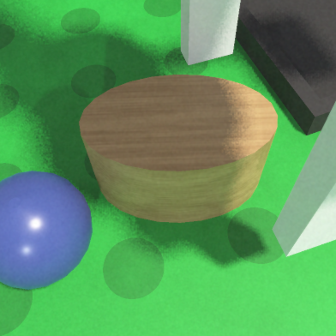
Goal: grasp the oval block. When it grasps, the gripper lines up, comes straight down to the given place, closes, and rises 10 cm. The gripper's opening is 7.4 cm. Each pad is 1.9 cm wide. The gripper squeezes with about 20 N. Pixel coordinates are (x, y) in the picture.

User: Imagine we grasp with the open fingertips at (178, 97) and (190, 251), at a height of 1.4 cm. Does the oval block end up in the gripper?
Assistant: Yes
